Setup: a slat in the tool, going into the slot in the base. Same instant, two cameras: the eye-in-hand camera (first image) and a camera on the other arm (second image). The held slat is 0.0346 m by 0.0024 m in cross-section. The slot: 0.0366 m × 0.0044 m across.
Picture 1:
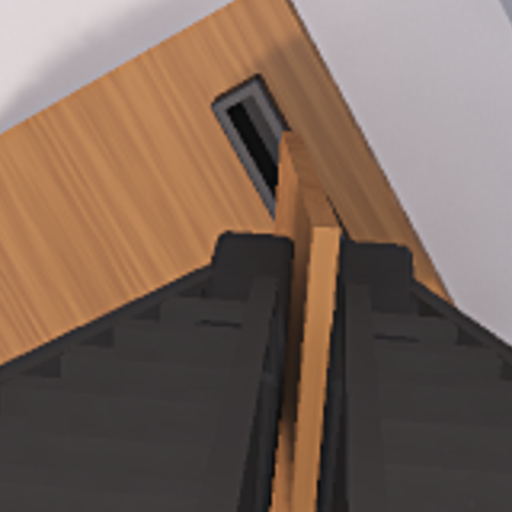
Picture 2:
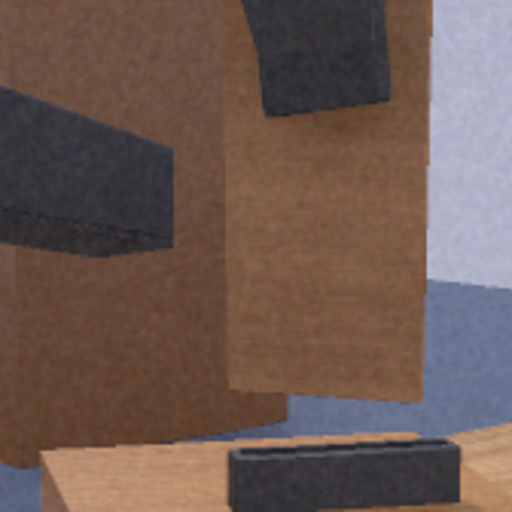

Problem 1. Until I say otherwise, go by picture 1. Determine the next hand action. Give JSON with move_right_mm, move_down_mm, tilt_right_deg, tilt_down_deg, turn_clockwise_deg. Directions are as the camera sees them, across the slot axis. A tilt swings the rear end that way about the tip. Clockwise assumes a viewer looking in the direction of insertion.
{"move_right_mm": 2.7, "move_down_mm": -4.4, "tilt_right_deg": -3, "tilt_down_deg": 0, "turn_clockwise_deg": -33}
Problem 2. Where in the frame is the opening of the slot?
(301, 216)
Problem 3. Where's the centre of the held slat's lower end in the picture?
(280, 259)
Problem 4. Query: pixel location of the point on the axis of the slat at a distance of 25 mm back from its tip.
(288, 300)
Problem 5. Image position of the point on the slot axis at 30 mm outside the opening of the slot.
(299, 259)
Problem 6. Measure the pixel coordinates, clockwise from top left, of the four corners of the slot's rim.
(224, 109), (252, 94), (377, 320), (349, 335)
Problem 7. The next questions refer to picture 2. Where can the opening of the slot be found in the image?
(343, 447)
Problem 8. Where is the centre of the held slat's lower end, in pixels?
(323, 395)
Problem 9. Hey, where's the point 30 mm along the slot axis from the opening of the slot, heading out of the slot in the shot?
(347, 273)
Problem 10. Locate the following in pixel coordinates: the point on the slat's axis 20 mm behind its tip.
(324, 281)
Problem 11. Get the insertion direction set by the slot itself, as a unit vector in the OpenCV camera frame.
[0.02, 0.97, 0.25]
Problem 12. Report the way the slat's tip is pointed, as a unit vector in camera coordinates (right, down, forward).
[0.04, 0.95, 0.30]
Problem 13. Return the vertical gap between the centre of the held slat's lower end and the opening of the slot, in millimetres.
8.4
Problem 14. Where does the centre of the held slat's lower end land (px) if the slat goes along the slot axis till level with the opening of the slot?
(322, 442)
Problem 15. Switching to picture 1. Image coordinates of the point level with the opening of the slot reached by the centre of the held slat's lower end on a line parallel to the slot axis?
(282, 247)
